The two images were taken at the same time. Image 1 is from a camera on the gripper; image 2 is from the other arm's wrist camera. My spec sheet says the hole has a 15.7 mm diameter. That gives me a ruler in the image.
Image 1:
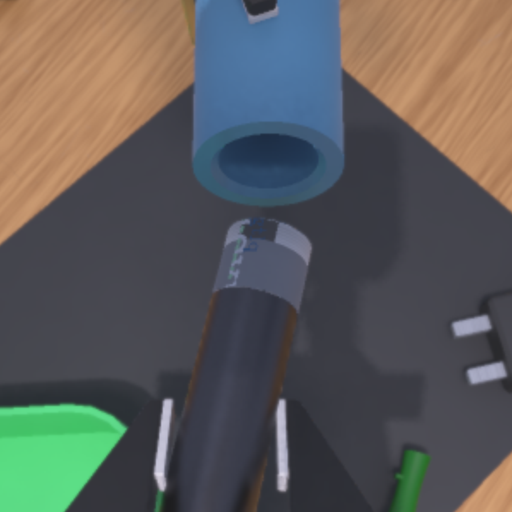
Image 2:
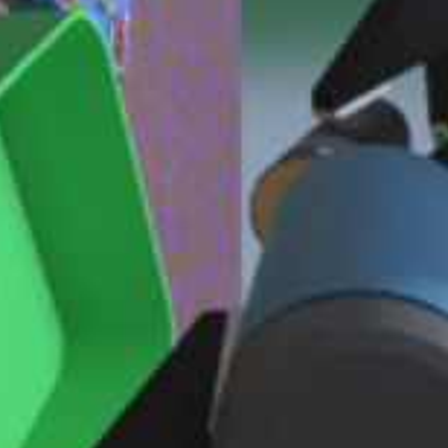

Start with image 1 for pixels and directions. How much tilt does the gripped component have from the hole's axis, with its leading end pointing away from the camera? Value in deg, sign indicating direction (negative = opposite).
5

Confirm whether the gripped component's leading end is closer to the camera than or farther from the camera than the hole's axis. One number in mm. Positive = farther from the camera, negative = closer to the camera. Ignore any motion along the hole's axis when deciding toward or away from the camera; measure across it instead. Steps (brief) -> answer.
Image 1: leading end at [270, 240], hole at [268, 169]
Image 2: leading end at [309, 214], hole at [376, 246]
Let g be the gap along the axis, d the offset away from image 1's camera, and s the offset to the right in image 1
s ≈ 0.2 mm
In image 1 it looks 11.2 mm out along the axis: 0.86 g + 0.52 d = 11.2
In image 2 it looks -8.0 mm across the axis (right is positive): -0.99 d - 0.14 s = -8.0
Solving: g = 8.2 mm, d = 8.1 mm
Answer: 8.1
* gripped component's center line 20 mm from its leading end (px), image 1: [244, 352]
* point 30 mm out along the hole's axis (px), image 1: [269, 356]
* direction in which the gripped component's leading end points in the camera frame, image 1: [0.21, -0.95, 0.23]
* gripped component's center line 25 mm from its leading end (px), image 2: [343, 170]
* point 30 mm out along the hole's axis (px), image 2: [384, 141]
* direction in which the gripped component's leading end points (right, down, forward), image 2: [-0.09, 0.31, -0.95]
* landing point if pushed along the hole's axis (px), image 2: [302, 247]
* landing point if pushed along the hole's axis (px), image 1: [269, 195]

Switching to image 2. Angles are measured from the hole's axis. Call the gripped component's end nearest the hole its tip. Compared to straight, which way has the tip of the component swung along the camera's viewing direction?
Toward the camera

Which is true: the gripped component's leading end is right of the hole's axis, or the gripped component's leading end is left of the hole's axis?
left
